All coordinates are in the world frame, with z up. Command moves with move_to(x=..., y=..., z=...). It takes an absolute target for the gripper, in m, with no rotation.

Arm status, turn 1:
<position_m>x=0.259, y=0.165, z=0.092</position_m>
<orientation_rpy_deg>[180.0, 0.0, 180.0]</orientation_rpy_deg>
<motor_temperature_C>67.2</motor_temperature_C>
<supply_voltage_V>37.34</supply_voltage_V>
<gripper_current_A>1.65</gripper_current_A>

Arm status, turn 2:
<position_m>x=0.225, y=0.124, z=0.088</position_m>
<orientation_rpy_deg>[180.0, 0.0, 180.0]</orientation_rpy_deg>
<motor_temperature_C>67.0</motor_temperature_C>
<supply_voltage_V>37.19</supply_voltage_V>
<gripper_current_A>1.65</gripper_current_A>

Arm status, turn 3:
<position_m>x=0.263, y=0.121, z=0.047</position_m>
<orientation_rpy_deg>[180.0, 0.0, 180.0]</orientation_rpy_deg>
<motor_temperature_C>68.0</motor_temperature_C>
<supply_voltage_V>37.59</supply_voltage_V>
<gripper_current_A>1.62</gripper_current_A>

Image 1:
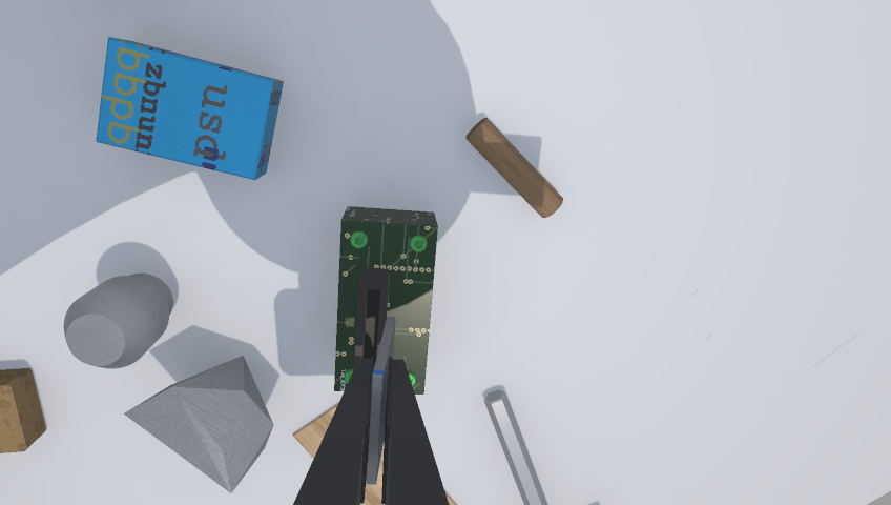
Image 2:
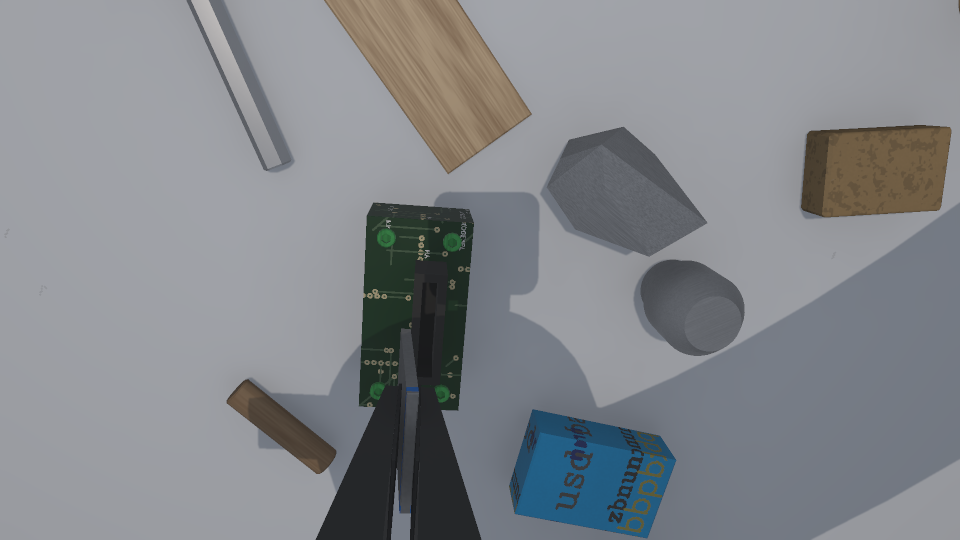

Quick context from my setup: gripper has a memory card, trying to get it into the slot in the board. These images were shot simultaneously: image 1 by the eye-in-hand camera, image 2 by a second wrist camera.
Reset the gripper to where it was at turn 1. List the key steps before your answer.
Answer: Now at x=0.263, y=0.121, z=0.047
Move by x=-0.004, y=0.044, z=0.045
x: 0.263 - 0.004 = 0.259
y: 0.121 + 0.044 = 0.165
z: 0.047 + 0.045 = 0.092
Final answer: move_to(x=0.259, y=0.165, z=0.092)

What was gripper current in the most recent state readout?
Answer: 1.62 A

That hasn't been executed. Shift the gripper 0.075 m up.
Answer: move_to(x=0.263, y=0.121, z=0.122)
